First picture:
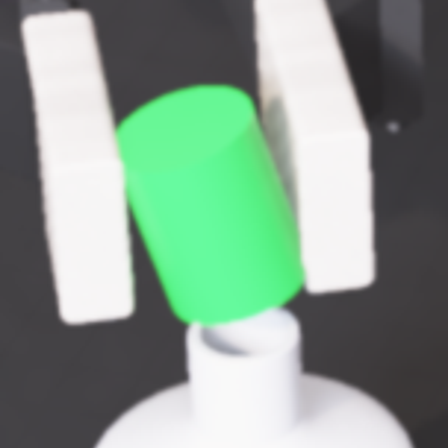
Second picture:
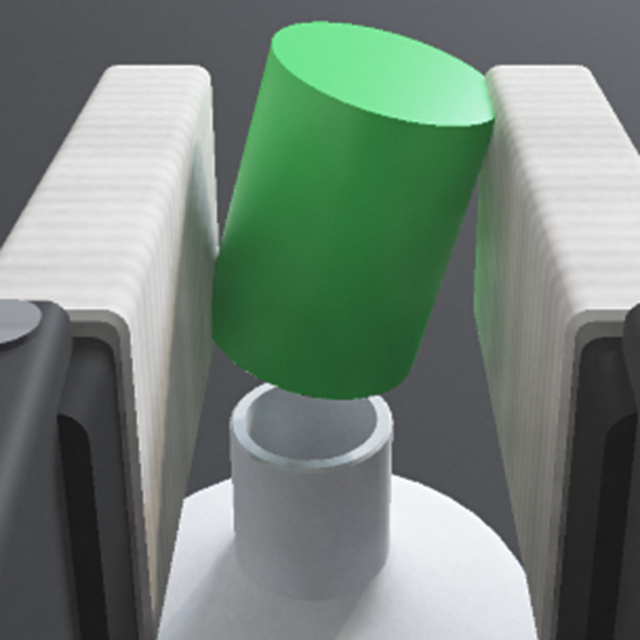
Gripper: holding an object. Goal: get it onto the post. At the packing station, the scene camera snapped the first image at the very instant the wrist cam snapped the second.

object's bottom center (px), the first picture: [241, 282]
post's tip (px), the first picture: [243, 331]
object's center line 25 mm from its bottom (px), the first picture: [186, 143]
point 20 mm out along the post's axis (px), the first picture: [236, 216]
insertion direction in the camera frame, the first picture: [-0.03, 0.87, 0.50]
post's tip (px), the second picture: [311, 418]
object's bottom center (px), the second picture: [309, 332]
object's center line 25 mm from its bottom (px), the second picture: [380, 95]
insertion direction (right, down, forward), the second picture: [0.00, 0.93, 0.37]
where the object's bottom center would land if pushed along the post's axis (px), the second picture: [310, 413]
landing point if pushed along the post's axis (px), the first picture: [244, 334]
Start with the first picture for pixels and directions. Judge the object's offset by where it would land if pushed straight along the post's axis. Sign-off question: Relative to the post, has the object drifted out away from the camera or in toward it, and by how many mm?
In toward the camera, 0.8 mm
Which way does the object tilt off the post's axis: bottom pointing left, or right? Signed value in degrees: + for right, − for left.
15
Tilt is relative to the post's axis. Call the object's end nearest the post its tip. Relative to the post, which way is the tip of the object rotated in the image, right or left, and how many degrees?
Right, 15 degrees
